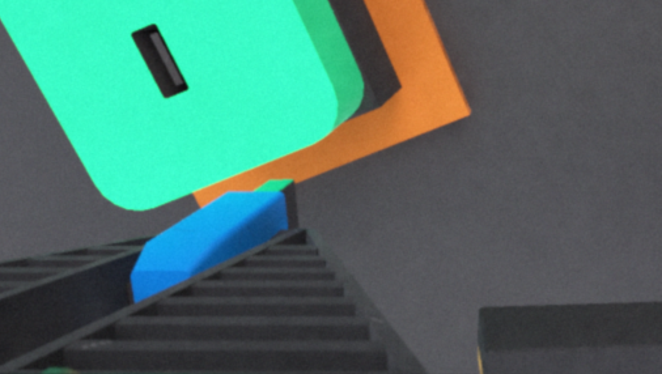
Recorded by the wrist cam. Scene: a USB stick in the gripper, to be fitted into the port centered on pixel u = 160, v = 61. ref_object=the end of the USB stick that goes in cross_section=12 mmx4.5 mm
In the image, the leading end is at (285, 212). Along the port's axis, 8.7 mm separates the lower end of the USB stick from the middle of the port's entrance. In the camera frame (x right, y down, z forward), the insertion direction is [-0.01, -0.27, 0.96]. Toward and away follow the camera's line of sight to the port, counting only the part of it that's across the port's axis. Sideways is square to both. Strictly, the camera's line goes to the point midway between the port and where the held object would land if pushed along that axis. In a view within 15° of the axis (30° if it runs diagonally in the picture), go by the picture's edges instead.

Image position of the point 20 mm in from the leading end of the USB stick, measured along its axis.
(240, 250)
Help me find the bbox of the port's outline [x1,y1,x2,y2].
[129, 22, 190, 100]
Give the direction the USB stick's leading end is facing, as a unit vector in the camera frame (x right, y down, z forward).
[0.03, -0.26, 0.97]
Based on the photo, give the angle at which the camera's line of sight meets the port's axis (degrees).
26°
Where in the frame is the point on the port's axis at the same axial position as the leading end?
(136, 67)
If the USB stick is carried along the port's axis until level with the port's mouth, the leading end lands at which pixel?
(299, 198)
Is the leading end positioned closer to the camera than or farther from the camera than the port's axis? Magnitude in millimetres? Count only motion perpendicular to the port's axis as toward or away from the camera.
closer, 9 mm
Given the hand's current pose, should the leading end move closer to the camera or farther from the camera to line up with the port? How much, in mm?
farther, 9 mm
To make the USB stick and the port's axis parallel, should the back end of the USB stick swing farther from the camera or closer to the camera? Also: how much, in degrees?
closer, 2°
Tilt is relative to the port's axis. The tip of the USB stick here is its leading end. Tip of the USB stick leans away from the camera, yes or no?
No
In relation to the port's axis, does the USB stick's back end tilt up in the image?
yes
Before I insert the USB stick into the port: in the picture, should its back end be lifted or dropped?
Dropped
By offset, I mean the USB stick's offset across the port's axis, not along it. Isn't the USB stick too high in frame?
No
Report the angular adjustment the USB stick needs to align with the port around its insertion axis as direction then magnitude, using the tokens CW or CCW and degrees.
CCW 21
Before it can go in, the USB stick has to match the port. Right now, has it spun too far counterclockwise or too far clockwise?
clockwise
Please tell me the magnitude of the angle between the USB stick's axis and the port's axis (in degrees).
2°
